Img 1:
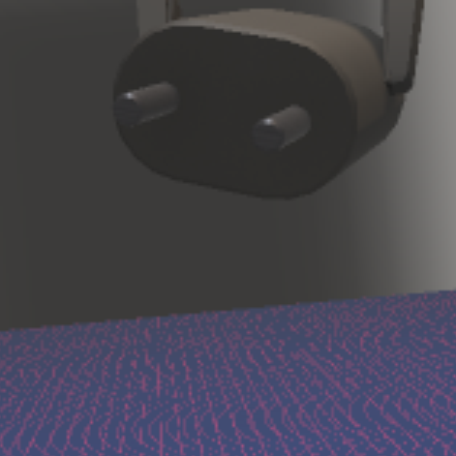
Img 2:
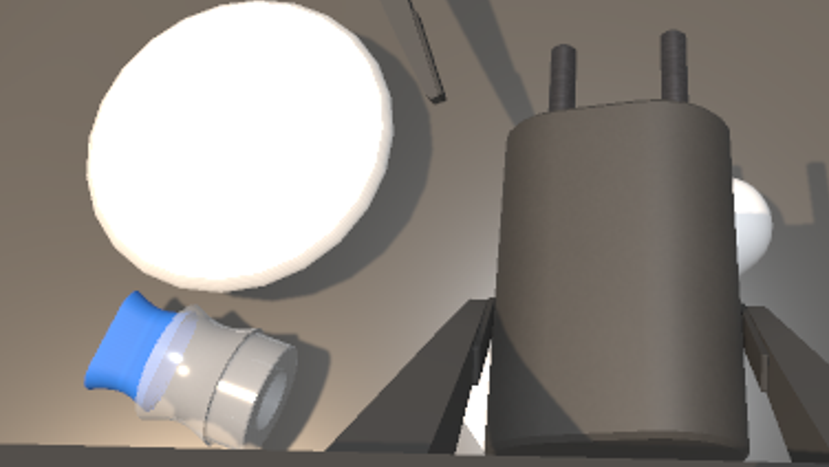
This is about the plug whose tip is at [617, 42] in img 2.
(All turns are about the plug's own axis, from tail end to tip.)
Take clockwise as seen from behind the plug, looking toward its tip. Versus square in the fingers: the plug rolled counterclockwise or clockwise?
Counterclockwise
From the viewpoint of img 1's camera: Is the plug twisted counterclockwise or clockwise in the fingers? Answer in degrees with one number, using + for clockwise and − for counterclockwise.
17
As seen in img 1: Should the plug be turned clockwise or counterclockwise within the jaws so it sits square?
Counterclockwise
